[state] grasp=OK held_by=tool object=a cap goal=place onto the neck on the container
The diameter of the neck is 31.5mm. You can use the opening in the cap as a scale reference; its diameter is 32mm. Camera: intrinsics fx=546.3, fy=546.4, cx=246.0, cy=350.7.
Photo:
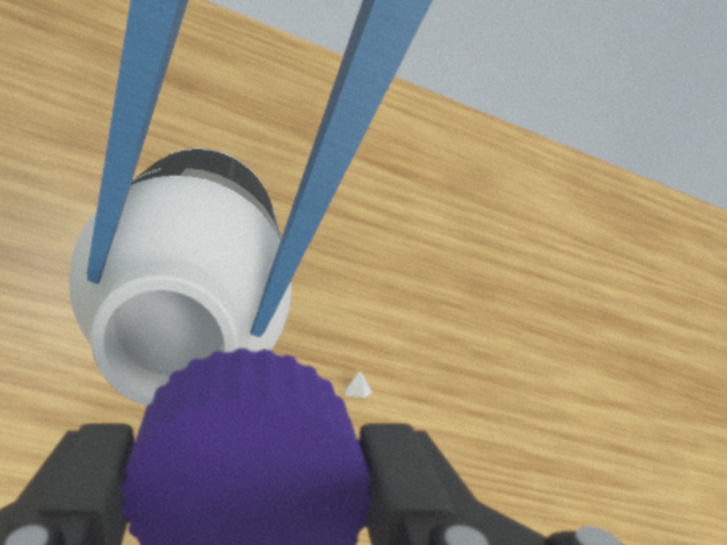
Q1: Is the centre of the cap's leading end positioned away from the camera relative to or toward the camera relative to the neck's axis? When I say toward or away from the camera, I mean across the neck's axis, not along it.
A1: away
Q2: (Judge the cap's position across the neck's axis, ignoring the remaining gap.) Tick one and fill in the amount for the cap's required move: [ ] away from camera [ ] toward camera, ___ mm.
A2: Toward camera, 3.0 mm
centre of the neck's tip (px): x=164, y=347
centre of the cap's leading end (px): x=246, y=443
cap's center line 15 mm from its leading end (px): x=246, y=502
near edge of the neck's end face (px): x=170, y=280
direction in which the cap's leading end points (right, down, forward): [0.00, -0.42, 0.91]
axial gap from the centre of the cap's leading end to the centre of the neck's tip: 27.4 mm
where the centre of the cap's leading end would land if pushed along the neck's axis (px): x=245, y=370
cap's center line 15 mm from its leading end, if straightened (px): x=247, y=502
